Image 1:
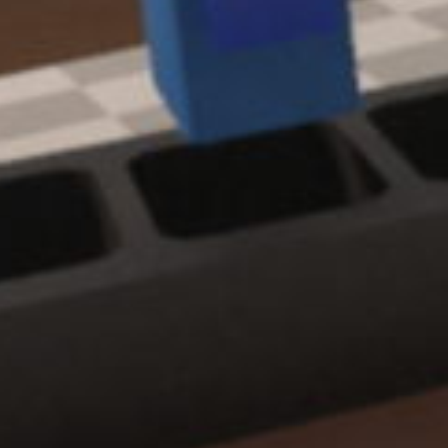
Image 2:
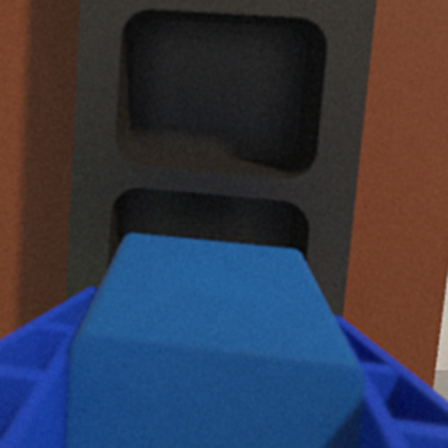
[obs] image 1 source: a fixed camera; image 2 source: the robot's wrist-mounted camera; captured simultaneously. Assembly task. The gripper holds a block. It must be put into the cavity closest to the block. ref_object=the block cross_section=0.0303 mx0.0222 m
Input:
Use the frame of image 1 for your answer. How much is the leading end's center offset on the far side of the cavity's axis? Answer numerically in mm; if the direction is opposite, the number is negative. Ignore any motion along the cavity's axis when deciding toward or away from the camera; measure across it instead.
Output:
+1
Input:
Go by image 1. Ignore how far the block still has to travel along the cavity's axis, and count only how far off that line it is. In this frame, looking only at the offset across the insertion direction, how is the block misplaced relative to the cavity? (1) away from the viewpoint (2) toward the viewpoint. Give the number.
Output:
1
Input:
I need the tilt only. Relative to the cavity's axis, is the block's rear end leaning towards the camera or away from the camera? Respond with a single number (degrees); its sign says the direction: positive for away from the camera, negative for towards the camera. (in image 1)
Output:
0
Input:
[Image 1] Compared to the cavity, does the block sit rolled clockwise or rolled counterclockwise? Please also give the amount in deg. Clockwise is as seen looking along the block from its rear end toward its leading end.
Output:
0 degrees
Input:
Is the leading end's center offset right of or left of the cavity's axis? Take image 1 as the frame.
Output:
Right
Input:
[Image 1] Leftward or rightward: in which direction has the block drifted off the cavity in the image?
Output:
Rightward
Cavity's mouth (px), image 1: [253, 174]
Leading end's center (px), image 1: [253, 95]
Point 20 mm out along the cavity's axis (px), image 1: [235, 29]
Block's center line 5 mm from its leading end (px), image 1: [249, 59]
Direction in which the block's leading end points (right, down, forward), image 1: [0.09, 0.98, 0.19]
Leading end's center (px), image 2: [206, 304]
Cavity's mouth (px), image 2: [204, 269]
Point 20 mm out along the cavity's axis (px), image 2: [204, 326]
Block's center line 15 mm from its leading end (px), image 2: [207, 358]
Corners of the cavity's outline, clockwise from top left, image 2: [112, 185], [312, 203], [297, 354], [103, 331]
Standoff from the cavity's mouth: 11 mm
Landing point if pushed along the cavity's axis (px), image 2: [206, 276]
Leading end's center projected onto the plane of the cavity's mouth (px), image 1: [263, 171]
